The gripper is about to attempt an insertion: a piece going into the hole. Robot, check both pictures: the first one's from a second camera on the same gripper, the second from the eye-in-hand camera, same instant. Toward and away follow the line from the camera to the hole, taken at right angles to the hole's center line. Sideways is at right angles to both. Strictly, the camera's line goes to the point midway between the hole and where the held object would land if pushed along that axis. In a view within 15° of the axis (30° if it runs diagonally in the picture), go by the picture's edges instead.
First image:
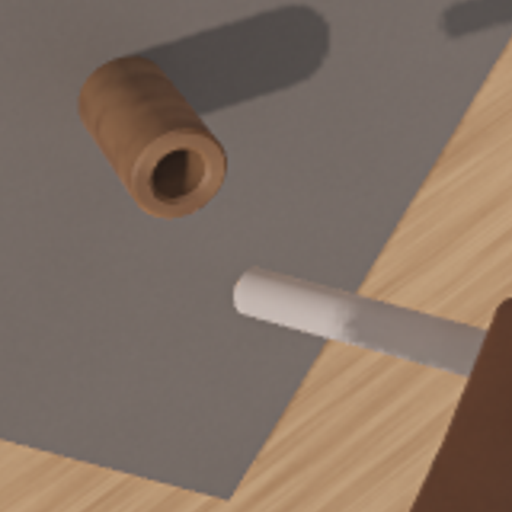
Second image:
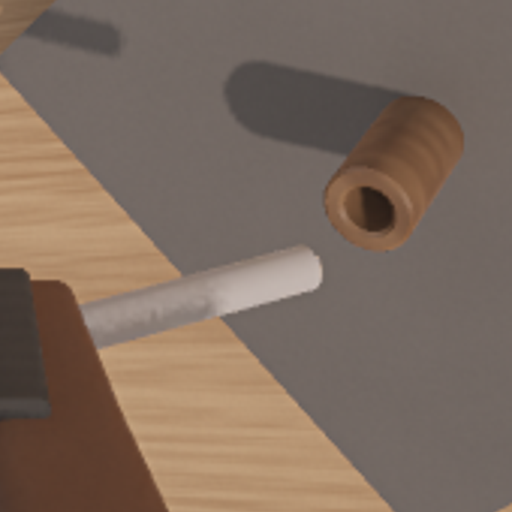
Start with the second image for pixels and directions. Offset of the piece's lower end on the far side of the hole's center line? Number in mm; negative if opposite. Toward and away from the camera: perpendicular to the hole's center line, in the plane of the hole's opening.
-2.9
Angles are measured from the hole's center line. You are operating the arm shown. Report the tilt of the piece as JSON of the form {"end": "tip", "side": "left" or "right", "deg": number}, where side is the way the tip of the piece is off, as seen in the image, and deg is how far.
{"end": "tip", "side": "right", "deg": 30}
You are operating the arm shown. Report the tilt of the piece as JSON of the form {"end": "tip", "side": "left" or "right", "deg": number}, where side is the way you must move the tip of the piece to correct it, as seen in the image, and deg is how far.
{"end": "tip", "side": "left", "deg": 30}
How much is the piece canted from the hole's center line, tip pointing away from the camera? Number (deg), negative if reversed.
-15
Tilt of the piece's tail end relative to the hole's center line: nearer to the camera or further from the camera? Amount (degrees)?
further, 15 degrees
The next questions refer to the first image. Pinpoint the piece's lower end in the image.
(243,288)
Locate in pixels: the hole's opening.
(180,175)
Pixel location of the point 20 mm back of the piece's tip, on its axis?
(431,340)
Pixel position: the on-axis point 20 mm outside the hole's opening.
(252,272)
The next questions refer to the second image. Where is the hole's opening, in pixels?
(367,211)
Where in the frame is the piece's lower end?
(312,265)
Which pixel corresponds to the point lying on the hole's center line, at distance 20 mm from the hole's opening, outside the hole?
(299,306)
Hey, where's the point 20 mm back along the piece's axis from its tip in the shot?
(134,314)
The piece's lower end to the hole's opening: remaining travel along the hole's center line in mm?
17.4 mm
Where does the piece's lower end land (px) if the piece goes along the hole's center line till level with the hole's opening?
(370,185)
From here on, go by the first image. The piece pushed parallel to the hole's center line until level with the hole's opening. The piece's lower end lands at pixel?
(182,203)
